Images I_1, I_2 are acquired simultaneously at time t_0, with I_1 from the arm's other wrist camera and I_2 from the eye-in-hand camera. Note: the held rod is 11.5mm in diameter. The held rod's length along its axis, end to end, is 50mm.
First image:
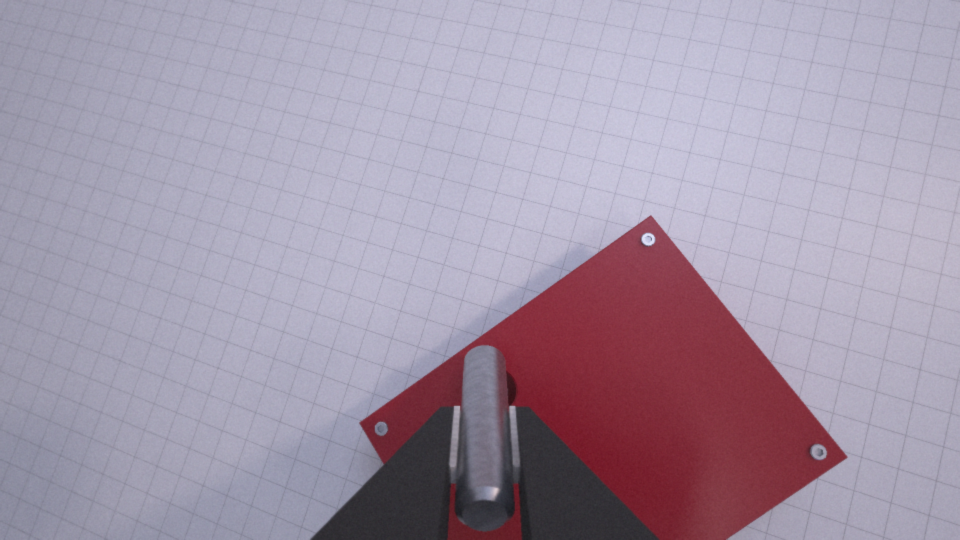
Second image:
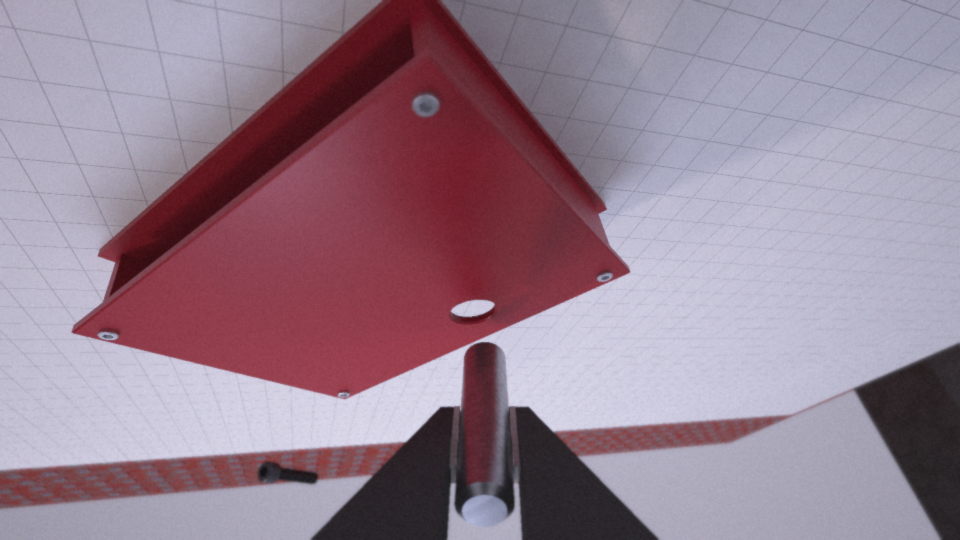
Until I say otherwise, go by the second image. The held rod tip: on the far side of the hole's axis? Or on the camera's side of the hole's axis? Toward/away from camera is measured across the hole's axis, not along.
Far side
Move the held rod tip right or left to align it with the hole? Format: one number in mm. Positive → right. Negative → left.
-1.1
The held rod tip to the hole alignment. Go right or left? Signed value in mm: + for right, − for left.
-1.1
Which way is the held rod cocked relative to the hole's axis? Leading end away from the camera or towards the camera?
Away
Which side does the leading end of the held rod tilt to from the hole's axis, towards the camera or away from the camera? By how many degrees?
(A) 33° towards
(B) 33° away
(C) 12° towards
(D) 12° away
B
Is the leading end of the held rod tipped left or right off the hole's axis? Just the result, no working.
Right
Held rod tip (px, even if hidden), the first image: [484, 359]
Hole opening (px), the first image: [494, 390]
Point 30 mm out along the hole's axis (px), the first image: [478, 403]
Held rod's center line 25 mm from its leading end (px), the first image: [484, 421]
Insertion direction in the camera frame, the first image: [0.15, 0.14, 0.98]
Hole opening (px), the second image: [473, 312]
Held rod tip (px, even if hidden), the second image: [484, 356]
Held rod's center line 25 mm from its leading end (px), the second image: [484, 417]
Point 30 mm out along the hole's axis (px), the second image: [490, 422]
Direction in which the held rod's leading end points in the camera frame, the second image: [0.00, -0.41, 0.91]
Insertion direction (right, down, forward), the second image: [-0.15, -0.83, 0.54]
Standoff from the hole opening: 9.1 mm
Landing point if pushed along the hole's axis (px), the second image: [480, 327]
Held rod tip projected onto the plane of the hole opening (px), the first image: [489, 358]
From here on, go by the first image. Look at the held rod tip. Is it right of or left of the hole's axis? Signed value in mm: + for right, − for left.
-1.7
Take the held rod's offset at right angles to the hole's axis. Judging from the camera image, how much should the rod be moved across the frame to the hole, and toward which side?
1.7 mm toward the right
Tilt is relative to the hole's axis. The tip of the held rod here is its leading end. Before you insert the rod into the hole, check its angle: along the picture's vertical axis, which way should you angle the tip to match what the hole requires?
Down
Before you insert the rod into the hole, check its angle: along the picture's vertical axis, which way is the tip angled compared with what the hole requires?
Up
